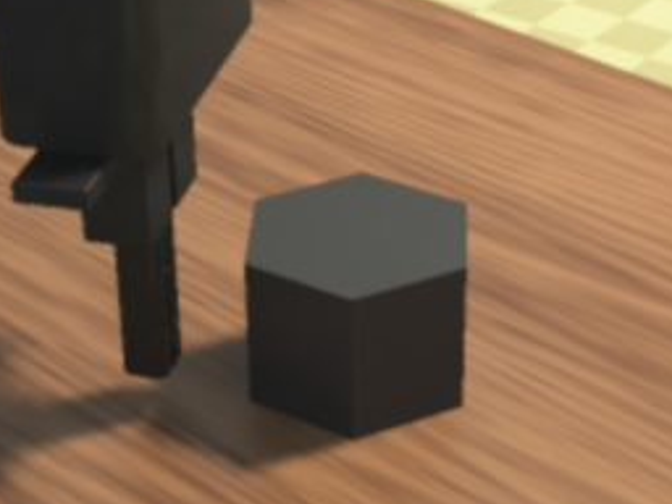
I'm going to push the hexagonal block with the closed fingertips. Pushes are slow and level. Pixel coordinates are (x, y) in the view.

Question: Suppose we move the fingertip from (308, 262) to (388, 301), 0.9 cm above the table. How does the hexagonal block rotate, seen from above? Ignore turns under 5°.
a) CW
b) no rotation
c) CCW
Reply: a
